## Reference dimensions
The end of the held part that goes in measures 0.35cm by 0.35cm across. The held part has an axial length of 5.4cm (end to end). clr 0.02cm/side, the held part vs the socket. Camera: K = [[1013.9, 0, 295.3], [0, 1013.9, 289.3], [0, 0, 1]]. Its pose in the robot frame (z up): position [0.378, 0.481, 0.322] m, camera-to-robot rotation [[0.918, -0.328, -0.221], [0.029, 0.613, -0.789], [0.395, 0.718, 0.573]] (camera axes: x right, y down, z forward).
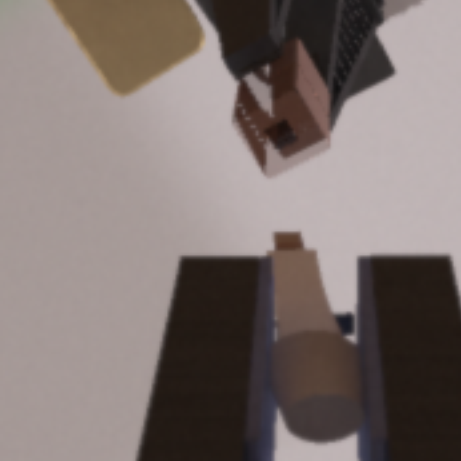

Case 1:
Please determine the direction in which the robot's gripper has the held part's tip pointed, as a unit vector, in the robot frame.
[-0.17, -0.94, 0.30]

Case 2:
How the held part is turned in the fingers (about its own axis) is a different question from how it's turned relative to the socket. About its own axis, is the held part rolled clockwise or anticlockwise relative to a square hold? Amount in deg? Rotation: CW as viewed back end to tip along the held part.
Can't tell exactly from this view: somewhere between 5 deg clockwise and 25 deg anticlockwise. A closer look or another angle would help.

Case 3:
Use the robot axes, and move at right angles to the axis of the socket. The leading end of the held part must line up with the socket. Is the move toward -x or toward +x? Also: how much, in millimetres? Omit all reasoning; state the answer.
0.3 mm -x

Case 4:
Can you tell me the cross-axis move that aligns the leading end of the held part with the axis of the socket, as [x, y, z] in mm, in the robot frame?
[-0.3, -0.3, -3.2]

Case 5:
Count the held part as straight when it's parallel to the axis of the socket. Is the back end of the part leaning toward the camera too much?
Yes

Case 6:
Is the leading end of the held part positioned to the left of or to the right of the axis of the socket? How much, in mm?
1.7 mm right

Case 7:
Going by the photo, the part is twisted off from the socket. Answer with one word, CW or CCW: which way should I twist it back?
CCW

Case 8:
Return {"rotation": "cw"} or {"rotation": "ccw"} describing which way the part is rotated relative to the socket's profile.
{"rotation": "cw"}

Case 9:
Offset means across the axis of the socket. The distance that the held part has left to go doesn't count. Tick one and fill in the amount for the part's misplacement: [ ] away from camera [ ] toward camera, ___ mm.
Away from camera, 2.7 mm

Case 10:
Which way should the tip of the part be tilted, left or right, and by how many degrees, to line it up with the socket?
Right, 4 degrees

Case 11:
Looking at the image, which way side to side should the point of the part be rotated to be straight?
Right

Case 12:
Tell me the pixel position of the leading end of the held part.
[287, 244]

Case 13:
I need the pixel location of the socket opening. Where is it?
[281, 135]

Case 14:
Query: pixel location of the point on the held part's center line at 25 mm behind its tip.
[300, 305]

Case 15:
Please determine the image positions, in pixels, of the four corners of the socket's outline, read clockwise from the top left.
[263, 130], [286, 118], [298, 140], [276, 151]

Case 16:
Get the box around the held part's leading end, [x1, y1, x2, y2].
[273, 230, 300, 257]

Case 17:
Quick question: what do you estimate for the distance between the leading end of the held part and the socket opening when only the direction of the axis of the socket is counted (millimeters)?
29.1

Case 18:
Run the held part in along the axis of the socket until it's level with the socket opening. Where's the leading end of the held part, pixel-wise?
[291, 152]

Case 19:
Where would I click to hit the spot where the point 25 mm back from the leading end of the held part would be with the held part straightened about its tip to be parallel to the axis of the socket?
[282, 354]
